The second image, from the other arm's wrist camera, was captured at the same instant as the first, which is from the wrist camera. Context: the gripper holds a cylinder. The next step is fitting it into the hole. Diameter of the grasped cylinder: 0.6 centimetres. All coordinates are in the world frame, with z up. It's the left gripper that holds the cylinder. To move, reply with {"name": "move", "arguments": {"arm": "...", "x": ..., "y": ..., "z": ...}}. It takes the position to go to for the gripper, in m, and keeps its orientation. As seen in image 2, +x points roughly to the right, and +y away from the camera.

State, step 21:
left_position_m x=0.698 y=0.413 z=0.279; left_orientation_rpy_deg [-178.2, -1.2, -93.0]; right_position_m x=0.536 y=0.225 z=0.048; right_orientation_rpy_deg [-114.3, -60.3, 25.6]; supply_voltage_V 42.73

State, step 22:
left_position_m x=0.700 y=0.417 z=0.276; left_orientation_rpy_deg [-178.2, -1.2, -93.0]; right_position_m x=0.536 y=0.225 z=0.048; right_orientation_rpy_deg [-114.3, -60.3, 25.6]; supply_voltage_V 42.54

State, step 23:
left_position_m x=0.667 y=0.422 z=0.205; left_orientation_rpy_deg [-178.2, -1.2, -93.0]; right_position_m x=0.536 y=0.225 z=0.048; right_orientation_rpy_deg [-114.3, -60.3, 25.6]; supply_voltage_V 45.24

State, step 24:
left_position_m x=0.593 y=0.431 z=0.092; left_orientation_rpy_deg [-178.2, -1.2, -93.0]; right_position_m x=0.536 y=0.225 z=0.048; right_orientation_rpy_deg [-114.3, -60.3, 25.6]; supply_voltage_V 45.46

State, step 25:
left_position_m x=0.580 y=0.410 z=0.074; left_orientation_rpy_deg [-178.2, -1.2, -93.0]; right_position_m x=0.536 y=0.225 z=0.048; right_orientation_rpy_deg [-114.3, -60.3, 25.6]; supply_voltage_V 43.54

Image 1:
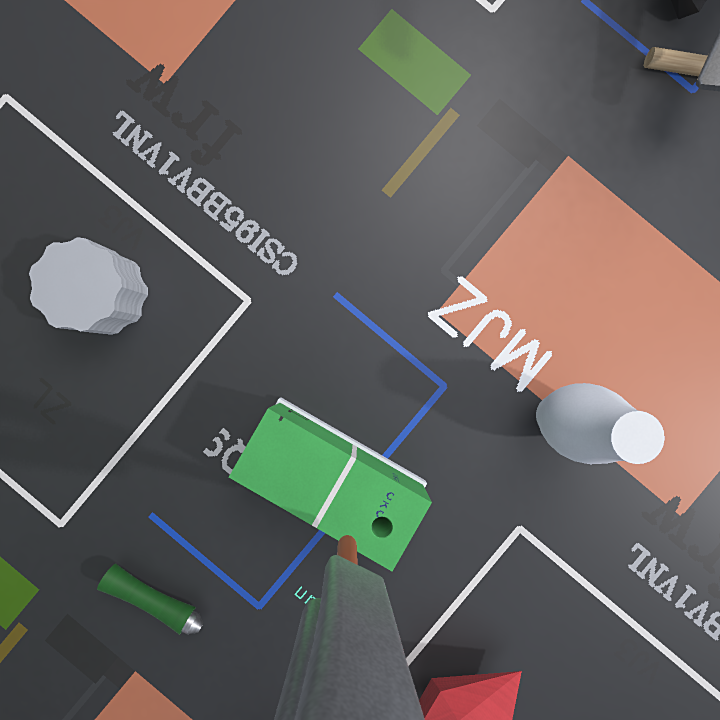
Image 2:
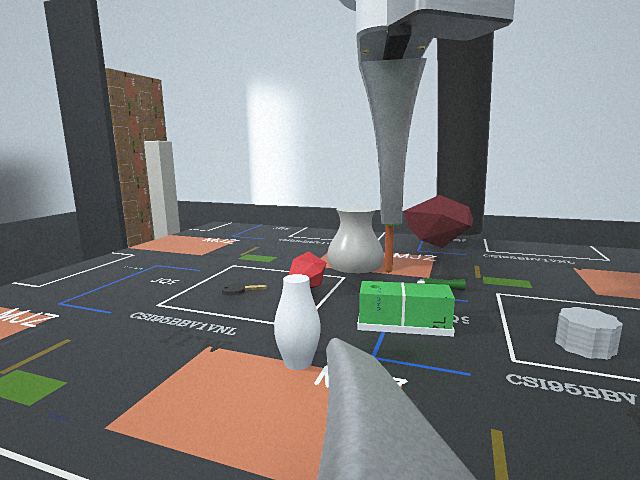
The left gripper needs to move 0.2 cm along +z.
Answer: {"name": "move", "arguments": {"arm": "left", "x": 0.580, "y": 0.410, "z": 0.076}}

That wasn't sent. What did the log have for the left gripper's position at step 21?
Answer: x=0.698 y=0.413 z=0.279
